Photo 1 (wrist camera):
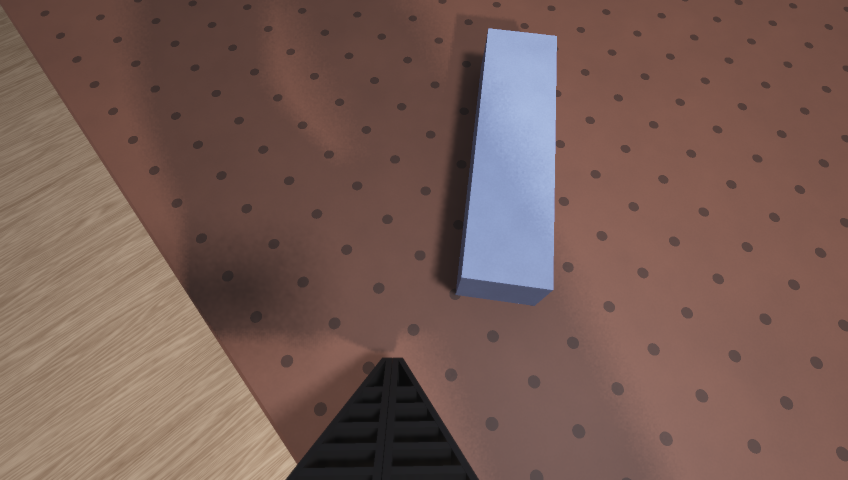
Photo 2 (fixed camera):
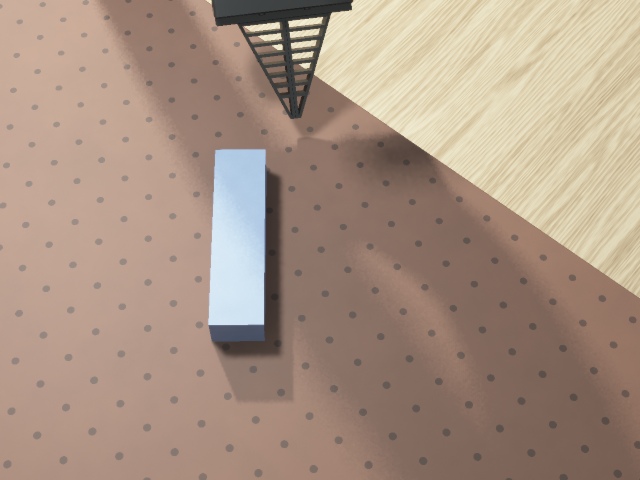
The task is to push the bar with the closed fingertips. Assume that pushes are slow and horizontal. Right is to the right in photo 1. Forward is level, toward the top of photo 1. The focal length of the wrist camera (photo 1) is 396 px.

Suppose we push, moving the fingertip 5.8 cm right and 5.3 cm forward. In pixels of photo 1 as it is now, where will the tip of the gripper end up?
(523, 249)

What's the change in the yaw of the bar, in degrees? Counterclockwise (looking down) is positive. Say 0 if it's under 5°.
12
